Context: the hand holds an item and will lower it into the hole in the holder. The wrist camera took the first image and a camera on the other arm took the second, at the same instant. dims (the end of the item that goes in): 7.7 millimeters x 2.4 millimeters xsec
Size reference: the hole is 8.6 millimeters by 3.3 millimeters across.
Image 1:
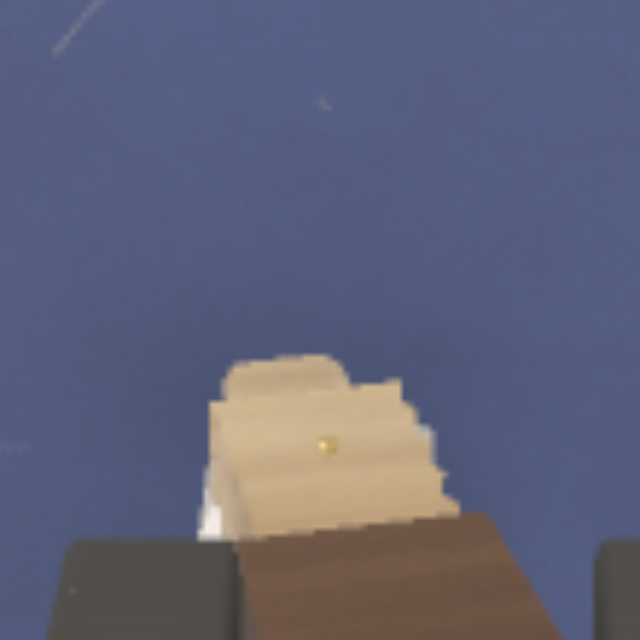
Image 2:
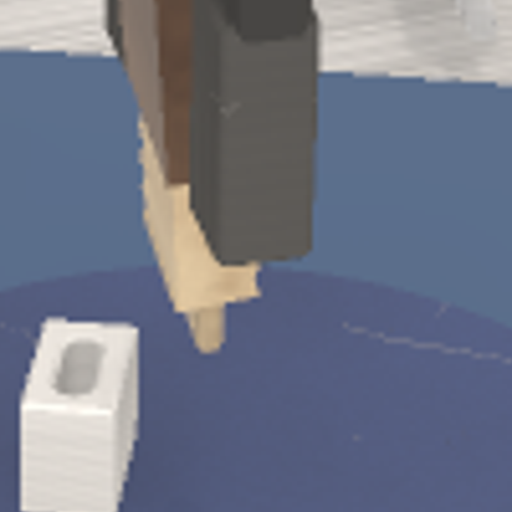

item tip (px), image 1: [280, 373]
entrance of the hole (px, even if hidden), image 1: [315, 524]
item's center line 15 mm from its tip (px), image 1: [329, 500]
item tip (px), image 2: [202, 323]
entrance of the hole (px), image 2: [79, 363]
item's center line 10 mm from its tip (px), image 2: [199, 241]
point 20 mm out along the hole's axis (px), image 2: [77, 158]
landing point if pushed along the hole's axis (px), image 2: [201, 334]
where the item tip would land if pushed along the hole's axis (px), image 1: [281, 366]
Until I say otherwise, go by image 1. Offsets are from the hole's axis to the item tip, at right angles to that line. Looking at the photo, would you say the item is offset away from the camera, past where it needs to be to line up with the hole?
No
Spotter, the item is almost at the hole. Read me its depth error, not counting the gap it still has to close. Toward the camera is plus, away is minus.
+11 mm
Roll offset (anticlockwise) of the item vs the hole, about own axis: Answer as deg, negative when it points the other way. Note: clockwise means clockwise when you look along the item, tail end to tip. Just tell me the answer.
22
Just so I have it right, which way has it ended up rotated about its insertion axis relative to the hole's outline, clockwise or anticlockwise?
Anticlockwise
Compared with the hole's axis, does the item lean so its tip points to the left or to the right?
left
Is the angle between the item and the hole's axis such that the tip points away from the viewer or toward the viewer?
toward
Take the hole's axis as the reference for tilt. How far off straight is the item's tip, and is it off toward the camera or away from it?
4°, toward the camera
